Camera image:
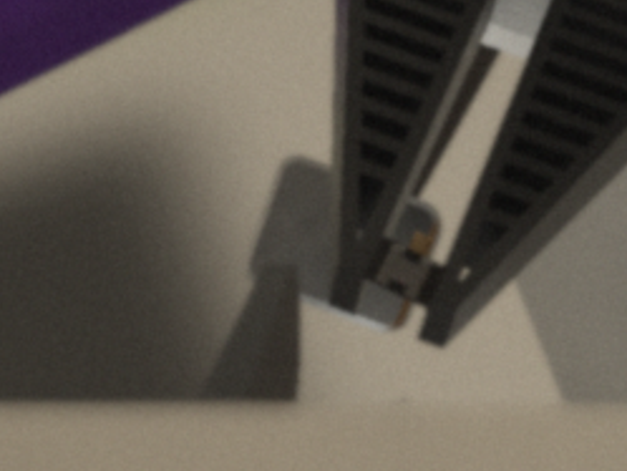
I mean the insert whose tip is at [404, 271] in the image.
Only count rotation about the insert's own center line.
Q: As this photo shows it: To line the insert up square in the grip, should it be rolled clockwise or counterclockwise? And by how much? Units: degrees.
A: counterclockwise, 6 degrees
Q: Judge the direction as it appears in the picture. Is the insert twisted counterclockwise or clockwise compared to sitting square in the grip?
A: clockwise
